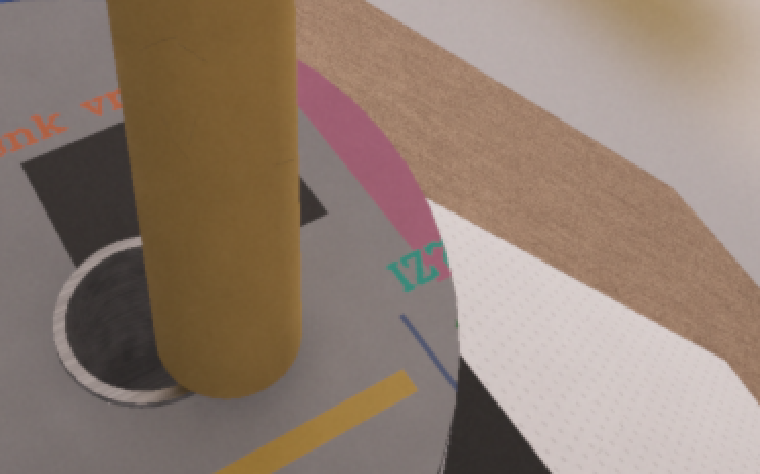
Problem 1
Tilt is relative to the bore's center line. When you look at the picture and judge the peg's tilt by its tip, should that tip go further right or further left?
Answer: The tip should go further left.
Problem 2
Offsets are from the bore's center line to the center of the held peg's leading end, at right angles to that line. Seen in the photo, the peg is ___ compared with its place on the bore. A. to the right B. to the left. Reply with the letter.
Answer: A
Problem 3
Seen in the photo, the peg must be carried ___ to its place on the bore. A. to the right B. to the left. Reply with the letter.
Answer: B
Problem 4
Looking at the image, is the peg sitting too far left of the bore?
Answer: No
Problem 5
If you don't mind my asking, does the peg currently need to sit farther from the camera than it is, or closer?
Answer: farther
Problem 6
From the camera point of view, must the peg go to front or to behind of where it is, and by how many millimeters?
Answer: To behind, 4.4 mm
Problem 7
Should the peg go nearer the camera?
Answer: No
